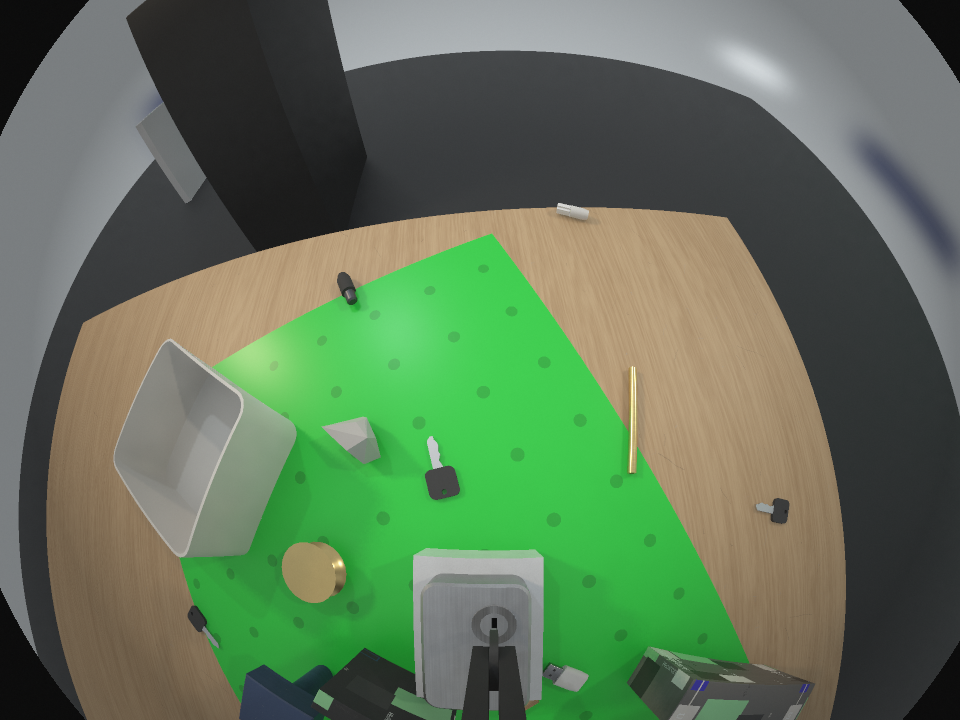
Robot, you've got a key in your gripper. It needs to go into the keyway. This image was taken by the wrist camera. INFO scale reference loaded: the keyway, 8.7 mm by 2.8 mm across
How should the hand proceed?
It's lined up and straight, so slide it straight in.
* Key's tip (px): (493, 630)
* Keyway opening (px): (494, 625)
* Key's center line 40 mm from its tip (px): (493, 663)
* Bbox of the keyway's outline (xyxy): [491, 618, 496, 632]
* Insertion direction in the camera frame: [0.00, 0.42, 0.91]
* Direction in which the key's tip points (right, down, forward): [0.00, 0.42, 0.91]
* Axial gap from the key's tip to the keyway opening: 7.8 mm
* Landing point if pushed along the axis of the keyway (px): (493, 625)
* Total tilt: 0°
